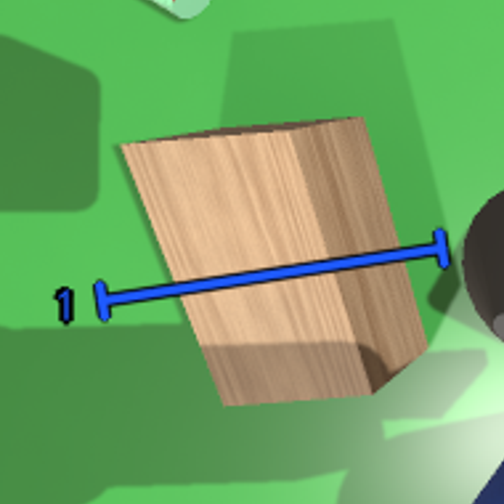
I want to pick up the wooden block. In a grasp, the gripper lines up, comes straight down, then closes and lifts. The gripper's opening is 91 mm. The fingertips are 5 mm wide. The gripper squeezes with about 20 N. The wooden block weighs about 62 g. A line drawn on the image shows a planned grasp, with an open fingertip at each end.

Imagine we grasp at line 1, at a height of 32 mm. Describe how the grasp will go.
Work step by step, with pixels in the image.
Open fingertips: (102, 300) and (441, 248)
Way in: clear.
The fingers overlap it by 6 mm from their tips.
Width at the pads: 39 mm
Once gripped, the pads press on it head-on.
Weight: about 62 g
Center of mass: (294, 259), 1 mm horizontally from the middle of where it's gripped
The pads can hold that.
Answer: It's held firmly, and lifts cleanly.
